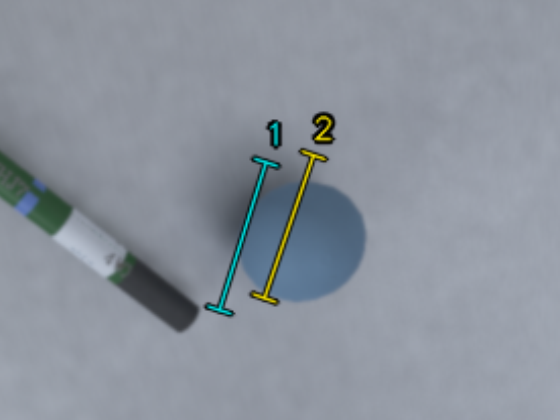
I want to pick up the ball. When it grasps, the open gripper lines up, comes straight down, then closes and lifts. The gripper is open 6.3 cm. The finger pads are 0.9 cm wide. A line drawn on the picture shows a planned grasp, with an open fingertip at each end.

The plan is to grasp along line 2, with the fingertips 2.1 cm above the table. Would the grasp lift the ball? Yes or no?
Yes
